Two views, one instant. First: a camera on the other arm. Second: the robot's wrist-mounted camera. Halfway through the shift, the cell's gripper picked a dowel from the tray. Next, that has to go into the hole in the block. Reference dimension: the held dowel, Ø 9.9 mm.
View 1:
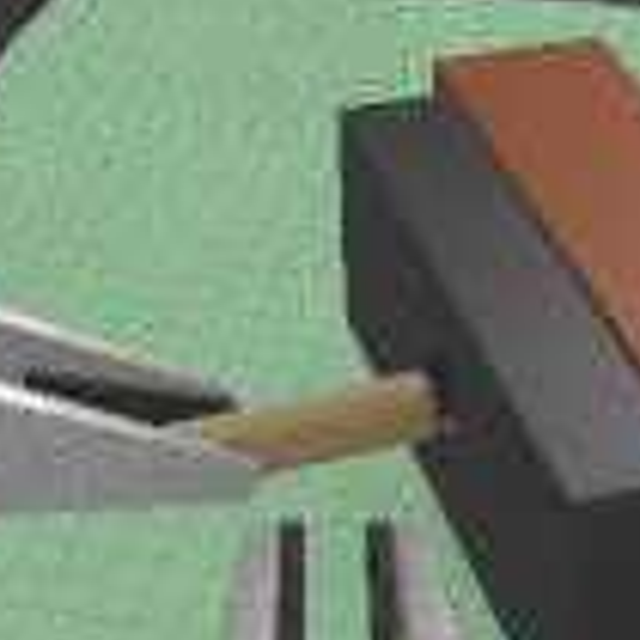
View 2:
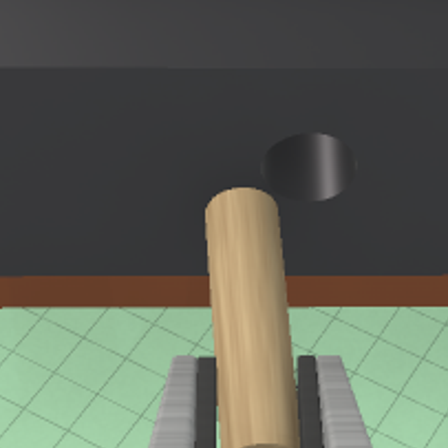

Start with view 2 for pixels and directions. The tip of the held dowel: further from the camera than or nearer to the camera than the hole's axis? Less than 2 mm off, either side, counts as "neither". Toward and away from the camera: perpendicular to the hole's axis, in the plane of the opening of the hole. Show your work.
View 2: leading end at (241, 213), hole at (309, 168)
View 1: leading end at (422, 405), hole at (444, 392)
Let g be the gap along the axis, d the offset away from view 2's camera, and s the offset to the right in view 2
s ≈ -9.2 mm
In view 2 it looks 5.5 mm out along the axis: 0.72 g + 0.7 d + 0.02 s = 5.5
In view 1 it looks 1.3 mm across the axis (down is positive): 0.83 d + 0.56 s = 1.3
Solving: g = 0.3 mm, d = 7.8 mm
So: Further
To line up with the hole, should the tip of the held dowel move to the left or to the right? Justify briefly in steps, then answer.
Leading end at (241, 213), hole at (309, 168)
Gap along the axis ≈ 0.4 mm
Pushed straight in, it lands at (241, 210)
Its miss has a component of 68.7 px to the left
Scale that way ≈ 7.48 px/mm
Offset = 68.7 / 7.48 = 9.2 mm
So: Right
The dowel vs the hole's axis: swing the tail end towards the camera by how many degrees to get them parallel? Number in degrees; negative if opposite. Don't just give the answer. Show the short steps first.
Leading end at (241, 213)
30 mm back along its center line: (256, 392)
If it were straight, that would be at (243, 392)
The difference has a component of 0.4 px further from the camera
At about 4.7 px/mm, that's 0.4 / 4.7 = 0.1 mm
Its tail end leans asin(0.1 / 30) = 0° that way
So: 0
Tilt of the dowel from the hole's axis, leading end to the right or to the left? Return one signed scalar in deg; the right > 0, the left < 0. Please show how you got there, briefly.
Leading end at (241, 213)
30 mm back along its center line: (256, 392)
If it were straight, that would be at (243, 392)
The difference has a component of 13.0 px to the right
At about 8.02 px/mm, that's 13.0 / 8.02 = 1.6 mm
Its tail end leans asin(1.6 / 30) = 3° that way, so its leading end points to the left
So: -3
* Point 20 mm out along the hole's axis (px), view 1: (304, 417)
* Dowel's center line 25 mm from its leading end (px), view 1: (257, 441)
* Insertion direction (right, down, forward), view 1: [0.96, -0.20, 0.20]
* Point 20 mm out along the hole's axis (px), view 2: (314, 285)
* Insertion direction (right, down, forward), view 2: [-0.03, -0.84, 0.55]
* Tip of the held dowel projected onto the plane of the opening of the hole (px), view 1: (425, 404)
